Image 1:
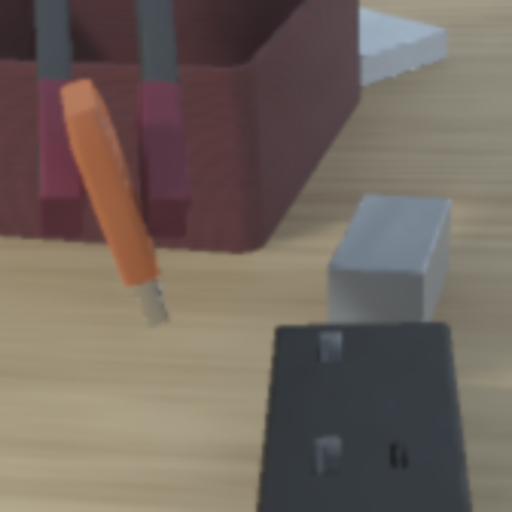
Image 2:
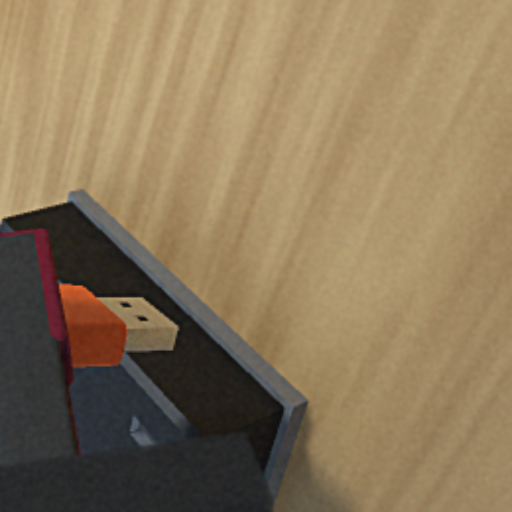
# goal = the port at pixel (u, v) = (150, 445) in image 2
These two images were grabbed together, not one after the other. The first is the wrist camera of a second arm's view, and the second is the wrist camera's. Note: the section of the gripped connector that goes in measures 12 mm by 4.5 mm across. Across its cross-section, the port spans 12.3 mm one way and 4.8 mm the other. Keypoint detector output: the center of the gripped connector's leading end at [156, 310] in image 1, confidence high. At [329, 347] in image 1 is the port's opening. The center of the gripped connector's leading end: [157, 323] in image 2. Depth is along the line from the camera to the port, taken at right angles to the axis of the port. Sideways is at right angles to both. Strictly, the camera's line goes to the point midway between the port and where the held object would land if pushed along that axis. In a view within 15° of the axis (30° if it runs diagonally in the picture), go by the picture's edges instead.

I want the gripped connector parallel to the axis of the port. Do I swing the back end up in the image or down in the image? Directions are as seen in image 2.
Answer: down
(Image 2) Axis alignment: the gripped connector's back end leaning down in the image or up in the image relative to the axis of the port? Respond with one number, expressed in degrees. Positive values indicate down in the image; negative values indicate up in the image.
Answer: -14
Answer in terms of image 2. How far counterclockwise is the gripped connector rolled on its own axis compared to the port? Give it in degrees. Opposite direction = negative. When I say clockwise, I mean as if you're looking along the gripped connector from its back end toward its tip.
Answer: 12
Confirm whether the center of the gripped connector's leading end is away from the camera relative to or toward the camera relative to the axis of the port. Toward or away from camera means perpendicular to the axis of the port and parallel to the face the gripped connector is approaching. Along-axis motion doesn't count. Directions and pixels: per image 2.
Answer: toward
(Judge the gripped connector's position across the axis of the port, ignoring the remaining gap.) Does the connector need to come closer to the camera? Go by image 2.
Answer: No.
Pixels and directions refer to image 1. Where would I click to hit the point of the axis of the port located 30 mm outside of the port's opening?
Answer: [326, 210]
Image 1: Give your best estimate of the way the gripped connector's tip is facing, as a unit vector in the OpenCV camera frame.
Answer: [0.28, 0.74, 0.61]
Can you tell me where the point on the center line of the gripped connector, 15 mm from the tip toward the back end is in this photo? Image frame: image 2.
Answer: [85, 324]
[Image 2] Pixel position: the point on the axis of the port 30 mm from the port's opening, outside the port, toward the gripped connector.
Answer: [20, 500]
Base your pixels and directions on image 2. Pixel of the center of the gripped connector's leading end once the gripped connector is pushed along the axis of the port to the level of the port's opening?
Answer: [192, 311]
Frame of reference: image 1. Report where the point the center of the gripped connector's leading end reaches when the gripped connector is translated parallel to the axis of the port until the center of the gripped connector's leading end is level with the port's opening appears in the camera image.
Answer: [159, 344]
